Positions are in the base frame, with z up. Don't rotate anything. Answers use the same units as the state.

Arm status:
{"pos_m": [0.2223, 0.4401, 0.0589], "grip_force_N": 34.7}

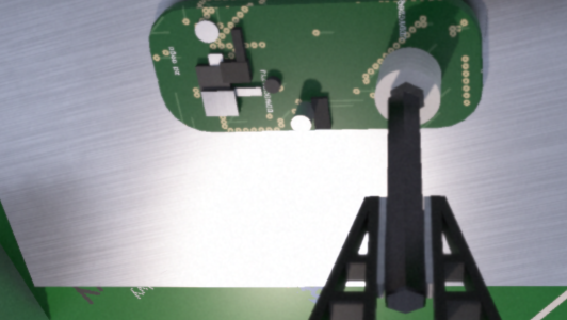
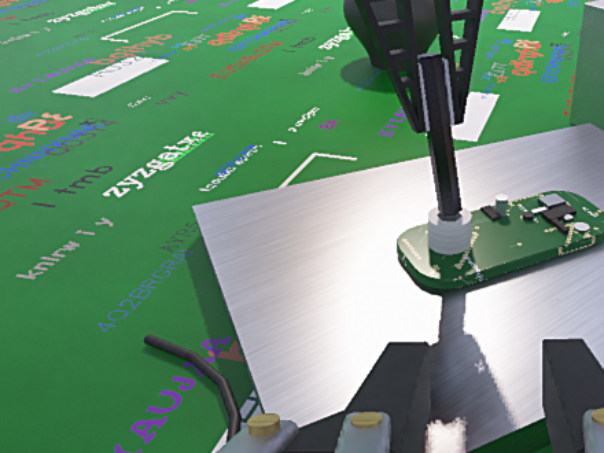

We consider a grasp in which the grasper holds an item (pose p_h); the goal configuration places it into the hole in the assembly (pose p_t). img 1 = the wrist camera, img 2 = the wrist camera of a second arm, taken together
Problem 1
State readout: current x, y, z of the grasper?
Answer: [0.2223, 0.4401, 0.0589]
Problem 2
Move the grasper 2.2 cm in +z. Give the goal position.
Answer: [0.2223, 0.4401, 0.0809]
